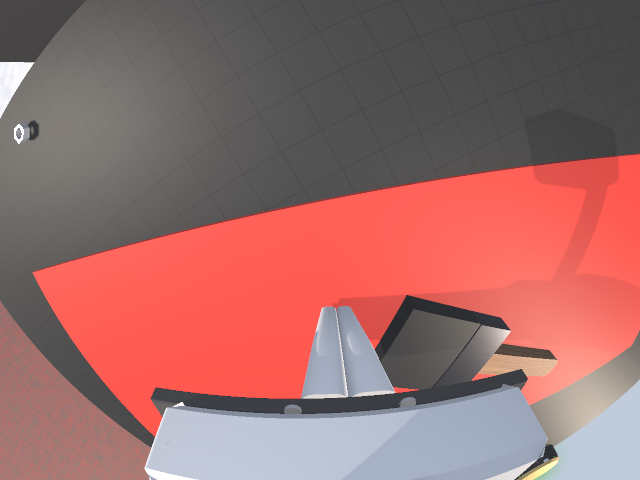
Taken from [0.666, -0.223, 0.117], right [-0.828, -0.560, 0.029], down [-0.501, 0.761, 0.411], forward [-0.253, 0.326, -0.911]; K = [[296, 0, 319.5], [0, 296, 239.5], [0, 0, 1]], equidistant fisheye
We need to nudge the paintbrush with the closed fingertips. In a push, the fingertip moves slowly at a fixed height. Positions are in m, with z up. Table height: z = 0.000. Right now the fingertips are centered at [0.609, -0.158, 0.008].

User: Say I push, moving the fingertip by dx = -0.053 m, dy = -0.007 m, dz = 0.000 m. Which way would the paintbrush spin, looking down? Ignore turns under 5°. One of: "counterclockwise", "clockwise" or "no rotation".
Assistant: no rotation

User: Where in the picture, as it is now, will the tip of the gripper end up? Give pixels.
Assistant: [422, 341]

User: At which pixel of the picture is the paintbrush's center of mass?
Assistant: [471, 356]
